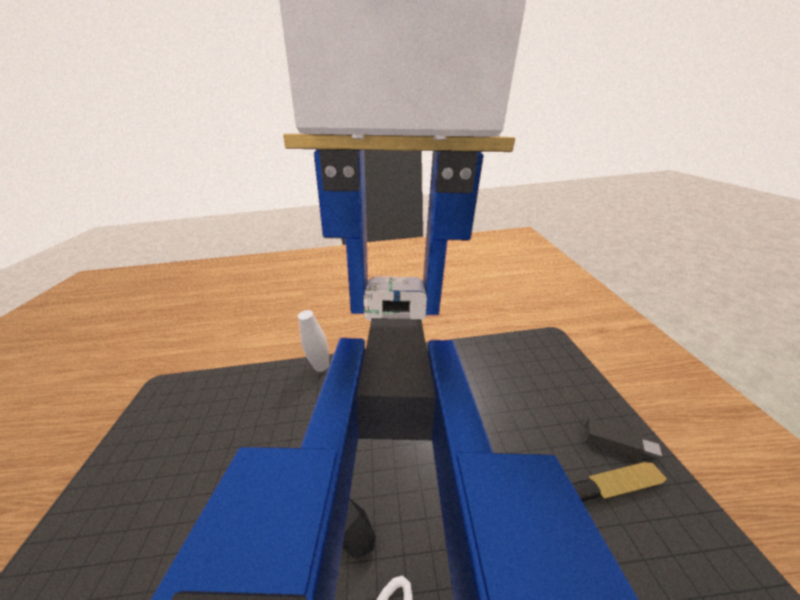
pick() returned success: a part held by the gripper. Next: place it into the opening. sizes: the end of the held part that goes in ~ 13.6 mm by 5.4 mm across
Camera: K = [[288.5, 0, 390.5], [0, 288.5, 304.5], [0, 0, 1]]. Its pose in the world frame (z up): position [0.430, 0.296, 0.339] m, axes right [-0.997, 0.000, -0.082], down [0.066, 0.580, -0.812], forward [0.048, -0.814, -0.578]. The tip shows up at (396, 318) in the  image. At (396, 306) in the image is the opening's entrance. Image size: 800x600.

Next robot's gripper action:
It's lined up and straight, so guide it straight in.
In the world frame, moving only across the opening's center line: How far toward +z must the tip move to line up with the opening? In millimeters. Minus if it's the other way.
0
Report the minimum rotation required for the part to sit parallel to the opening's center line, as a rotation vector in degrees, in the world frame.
[0, 0, 0]
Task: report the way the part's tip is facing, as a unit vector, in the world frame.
[0.00, -0.98, -0.21]
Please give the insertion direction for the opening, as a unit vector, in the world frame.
[0.00, -0.98, -0.21]
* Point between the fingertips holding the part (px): (395, 364)
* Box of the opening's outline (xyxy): [383, 301, 408, 311]
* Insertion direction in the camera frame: [0.02, -0.40, 0.92]
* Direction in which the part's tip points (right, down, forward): [0.02, -0.40, 0.92]
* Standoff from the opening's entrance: 15 mm
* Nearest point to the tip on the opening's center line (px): (396, 318)
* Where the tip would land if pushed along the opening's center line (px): (396, 306)
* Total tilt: 0°
